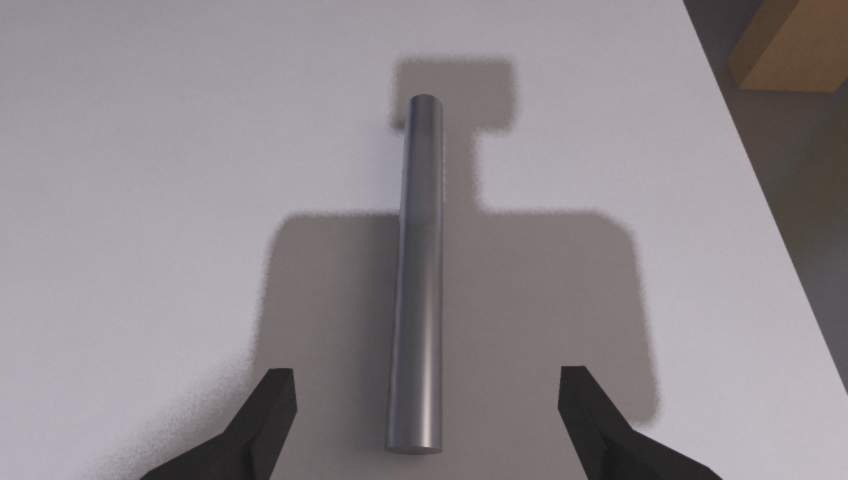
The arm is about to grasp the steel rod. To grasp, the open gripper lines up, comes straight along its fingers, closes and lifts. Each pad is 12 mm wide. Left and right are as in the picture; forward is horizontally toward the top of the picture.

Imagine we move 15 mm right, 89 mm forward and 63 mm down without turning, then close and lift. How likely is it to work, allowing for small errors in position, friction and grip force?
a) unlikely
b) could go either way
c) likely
c
